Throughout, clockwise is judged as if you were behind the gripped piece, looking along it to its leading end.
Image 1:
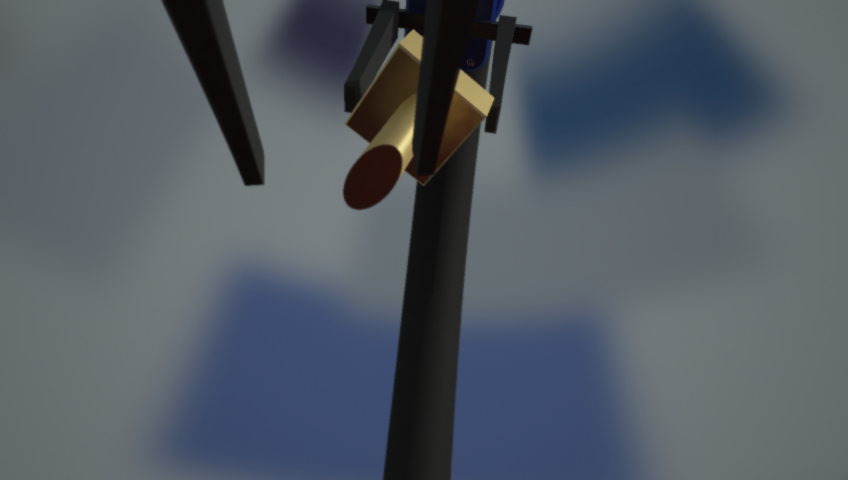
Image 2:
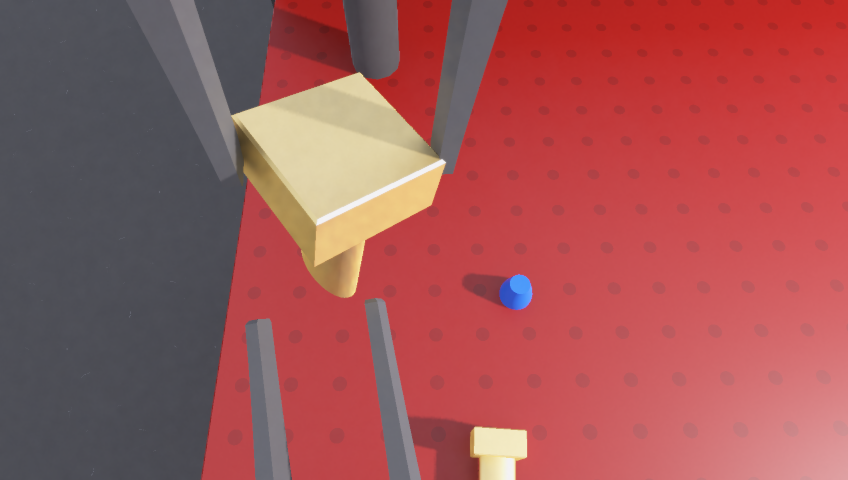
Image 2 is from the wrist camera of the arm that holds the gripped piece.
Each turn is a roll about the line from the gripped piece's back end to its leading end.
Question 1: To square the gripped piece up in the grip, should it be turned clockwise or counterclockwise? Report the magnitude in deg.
Clockwise, 31°
